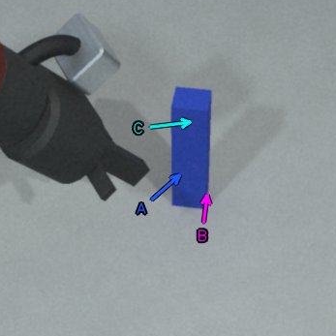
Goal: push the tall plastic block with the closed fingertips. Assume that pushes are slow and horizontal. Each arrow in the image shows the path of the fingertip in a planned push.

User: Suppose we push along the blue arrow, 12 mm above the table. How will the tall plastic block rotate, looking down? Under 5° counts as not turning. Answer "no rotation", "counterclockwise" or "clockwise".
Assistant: clockwise
